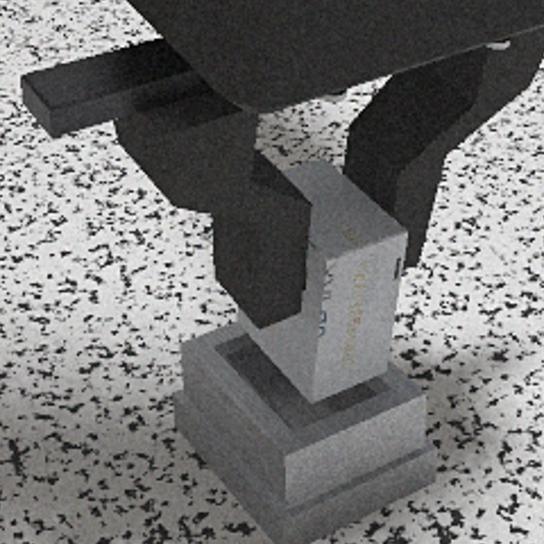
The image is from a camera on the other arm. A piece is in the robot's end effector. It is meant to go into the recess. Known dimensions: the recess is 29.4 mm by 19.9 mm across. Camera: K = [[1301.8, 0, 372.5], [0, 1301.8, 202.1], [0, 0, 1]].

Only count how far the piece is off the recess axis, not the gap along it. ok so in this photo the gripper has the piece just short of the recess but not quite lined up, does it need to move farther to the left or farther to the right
farther to the left
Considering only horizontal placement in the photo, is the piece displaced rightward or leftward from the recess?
It's displaced rightward.
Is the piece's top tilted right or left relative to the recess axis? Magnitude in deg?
right, 5 degrees
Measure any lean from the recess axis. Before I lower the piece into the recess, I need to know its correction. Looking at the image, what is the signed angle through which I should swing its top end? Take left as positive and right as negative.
5°
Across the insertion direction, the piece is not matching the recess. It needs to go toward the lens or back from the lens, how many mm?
Toward the lens, 2 mm.
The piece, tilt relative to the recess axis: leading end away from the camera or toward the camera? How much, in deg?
away, 5 degrees
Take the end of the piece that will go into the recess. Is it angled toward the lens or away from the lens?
Away from the lens
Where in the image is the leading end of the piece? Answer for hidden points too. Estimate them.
(310, 347)
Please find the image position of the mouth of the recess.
(300, 367)
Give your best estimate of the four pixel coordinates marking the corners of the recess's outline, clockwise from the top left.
(224, 348), (303, 317), (378, 387), (296, 422)
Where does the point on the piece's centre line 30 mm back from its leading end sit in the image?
(322, 234)
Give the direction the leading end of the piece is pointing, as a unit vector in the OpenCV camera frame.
[-0.11, 0.81, 0.58]
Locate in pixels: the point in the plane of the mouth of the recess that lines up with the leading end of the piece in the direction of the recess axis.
(310, 361)
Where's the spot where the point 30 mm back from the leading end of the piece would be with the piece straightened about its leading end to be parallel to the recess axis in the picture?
(308, 227)
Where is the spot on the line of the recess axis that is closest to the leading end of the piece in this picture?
(299, 353)
